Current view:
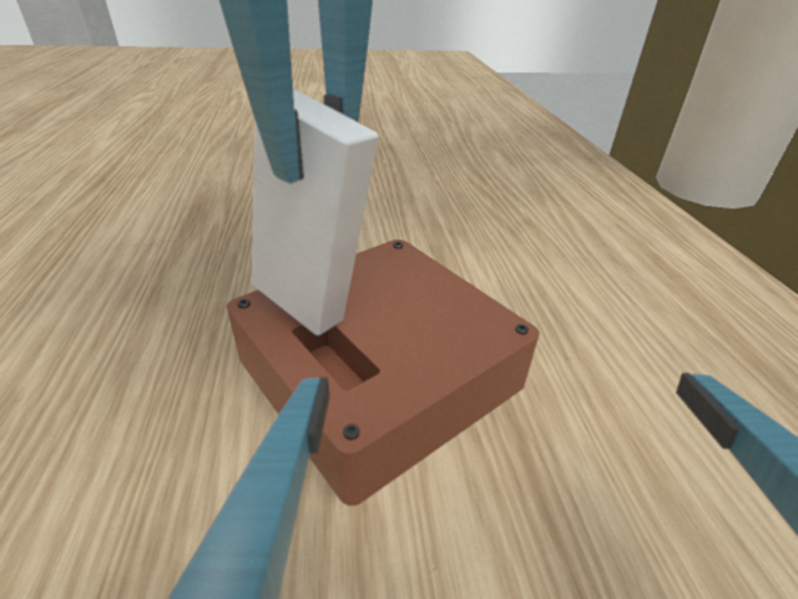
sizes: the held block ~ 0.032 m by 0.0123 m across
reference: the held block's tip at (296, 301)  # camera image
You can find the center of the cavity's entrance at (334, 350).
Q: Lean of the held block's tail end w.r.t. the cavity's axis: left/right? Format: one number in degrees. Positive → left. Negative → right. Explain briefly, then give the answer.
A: Bottom at (296, 301)
50 mm back along its center line: (311, 159)
If it were straight, that would be at (277, 151)
The difference has a component of 32.9 px right
At about 3.87 px/mm, that's 32.9 / 3.87 = 8.5 mm
Its tail end leans asin(8.5 / 50) = 10° that way, so its bottom points left
Answer: -10
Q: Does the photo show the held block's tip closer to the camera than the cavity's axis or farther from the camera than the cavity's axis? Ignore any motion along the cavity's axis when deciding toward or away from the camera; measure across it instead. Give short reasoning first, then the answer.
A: Bottom at (296, 301), cavity at (334, 350)
Gap along the axis ≈ 5.9 mm
Pushed straight in, it lands at (298, 315)
Its miss has a component of 38.4 px farther from the camera
Scale that way ≈ 2.03 px/mm
Offset = 38.4 / 2.03 = 18.9 mm
Answer: farther
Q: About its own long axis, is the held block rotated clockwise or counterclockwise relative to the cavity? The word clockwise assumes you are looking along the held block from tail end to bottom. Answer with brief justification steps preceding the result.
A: Across its bottom, its midline runs from (265, 277) to (330, 327)
Matched to the cavity, that would run from (274, 274) to (321, 331)
So it's rolled about 14° counterclockwise
Answer: counterclockwise
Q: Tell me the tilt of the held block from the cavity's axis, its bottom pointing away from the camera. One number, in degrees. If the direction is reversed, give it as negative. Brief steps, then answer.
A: If it were straight, the held block would be seen about 53° from end-on
It's seen about 48° from end-on
Its tail end leans 53 - 48 = 5° closer to the camera, so its bottom points farther from the camera
Answer: +5
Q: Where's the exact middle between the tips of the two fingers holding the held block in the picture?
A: (316, 169)
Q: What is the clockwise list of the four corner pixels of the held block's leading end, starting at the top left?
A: (251, 283), (278, 271), (342, 319), (317, 335)
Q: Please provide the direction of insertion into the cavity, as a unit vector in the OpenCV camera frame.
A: [-0.03, 0.79, 0.61]
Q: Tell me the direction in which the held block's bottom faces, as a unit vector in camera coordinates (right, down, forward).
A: [-0.22, 0.75, 0.63]
